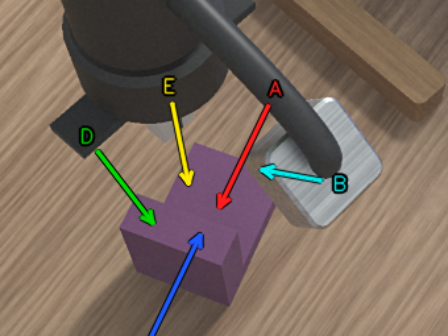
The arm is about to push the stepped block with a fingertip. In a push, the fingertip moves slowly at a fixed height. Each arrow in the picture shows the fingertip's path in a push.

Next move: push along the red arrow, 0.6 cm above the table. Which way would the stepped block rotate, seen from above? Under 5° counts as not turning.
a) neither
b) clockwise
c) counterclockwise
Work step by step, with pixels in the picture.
The push goes from [268, 105] to [219, 206].
In the picture, it goes mostly down.
The center of mass is at [198, 234]. Projected to the push's height, it's at [201, 245].
The push's line passes through the center of mass.
Pushing down, through the center of mass, slides it with almost no turn.
Answer: a
